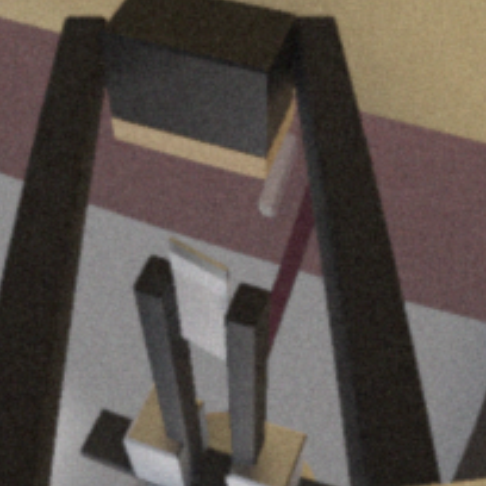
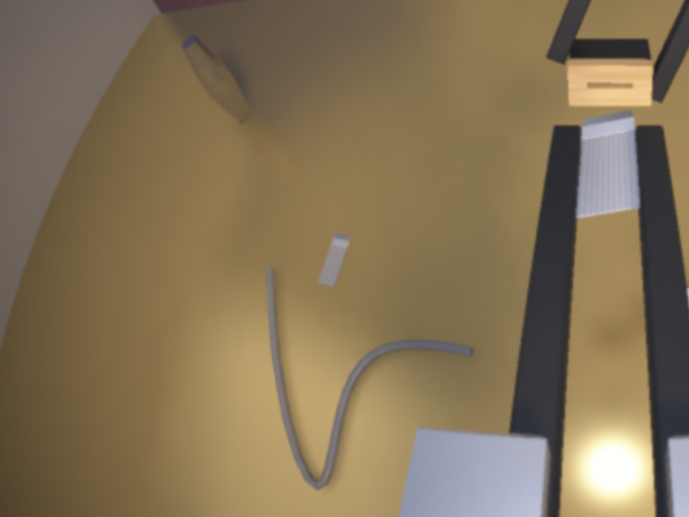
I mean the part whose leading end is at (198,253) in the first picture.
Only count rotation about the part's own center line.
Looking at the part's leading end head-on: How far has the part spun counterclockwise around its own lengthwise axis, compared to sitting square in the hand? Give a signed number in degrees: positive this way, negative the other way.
-13

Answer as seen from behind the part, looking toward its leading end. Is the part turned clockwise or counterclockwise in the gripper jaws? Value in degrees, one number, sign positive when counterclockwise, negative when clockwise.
13

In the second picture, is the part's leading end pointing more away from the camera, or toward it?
away
